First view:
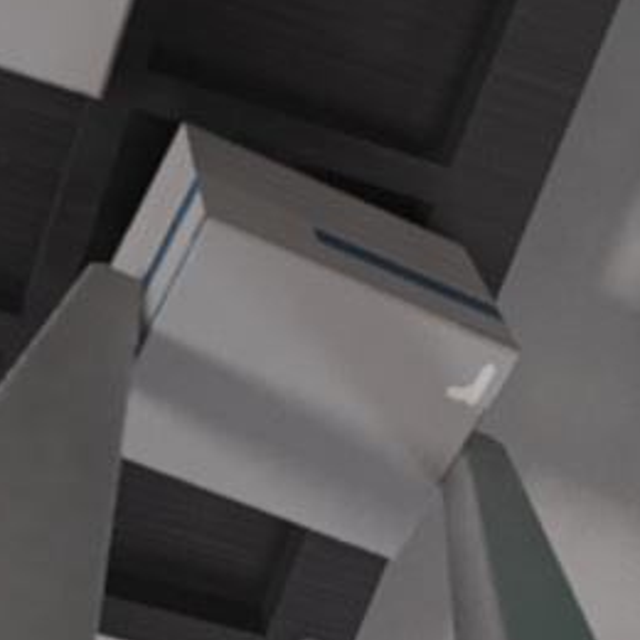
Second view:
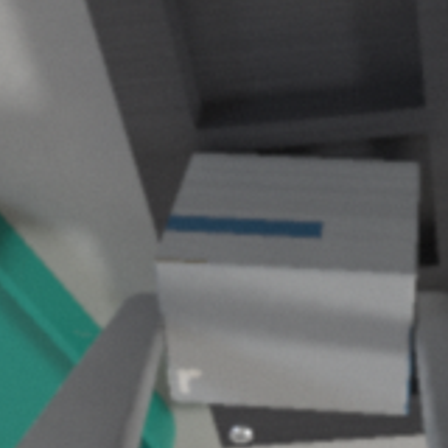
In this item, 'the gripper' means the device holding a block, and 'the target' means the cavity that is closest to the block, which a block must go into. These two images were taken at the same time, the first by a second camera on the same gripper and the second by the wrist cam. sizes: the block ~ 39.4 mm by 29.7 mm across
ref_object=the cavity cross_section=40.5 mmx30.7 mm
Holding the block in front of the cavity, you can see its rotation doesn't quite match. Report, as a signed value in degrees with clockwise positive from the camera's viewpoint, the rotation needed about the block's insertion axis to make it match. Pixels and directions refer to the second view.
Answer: -7 degrees

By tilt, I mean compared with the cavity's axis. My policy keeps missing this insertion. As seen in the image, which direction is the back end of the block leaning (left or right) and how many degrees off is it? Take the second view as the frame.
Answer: Left, 4 degrees

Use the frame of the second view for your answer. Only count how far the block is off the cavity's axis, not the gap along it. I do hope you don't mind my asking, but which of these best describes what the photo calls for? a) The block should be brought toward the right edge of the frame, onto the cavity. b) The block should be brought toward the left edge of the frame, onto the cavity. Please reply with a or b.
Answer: a

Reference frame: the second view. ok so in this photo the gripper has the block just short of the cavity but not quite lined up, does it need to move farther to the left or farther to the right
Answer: farther to the right

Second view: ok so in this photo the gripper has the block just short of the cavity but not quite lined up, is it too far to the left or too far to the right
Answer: too far to the left

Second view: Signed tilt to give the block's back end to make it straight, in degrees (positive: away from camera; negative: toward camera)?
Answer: +2°
